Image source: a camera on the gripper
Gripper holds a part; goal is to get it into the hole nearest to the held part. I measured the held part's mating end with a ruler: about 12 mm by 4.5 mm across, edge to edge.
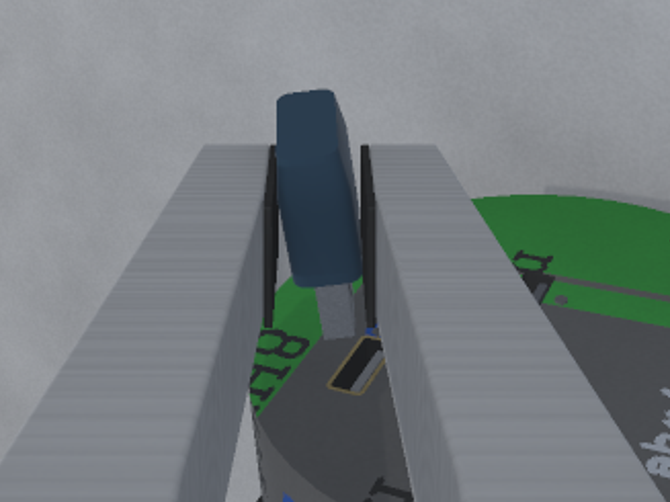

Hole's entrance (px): (362, 364)
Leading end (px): (338, 308)
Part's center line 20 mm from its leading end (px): (319, 198)
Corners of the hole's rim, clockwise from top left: (365, 337), (394, 343), (359, 393), (329, 386)
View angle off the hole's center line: 54°
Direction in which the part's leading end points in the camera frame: [0.14, 0.87, 0.47]
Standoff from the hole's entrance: 10.2 mm
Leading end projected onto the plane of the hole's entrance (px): (344, 369)
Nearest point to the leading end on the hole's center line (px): (357, 303)
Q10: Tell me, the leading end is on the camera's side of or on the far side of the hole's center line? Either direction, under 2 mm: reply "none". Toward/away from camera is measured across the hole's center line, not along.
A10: none
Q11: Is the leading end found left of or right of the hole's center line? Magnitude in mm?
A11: 2.7 mm left
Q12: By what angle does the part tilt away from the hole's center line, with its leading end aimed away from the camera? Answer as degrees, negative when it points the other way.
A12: 10
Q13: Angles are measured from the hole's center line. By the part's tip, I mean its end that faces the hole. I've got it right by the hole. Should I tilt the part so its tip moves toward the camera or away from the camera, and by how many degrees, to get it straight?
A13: Tip toward the camera, 10°
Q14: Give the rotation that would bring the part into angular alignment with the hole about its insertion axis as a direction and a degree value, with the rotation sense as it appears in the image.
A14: clockwise 27 deg
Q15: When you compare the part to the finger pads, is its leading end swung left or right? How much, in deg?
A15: 8° right
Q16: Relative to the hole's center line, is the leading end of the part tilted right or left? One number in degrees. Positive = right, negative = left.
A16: 3
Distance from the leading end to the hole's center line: 2.8 mm
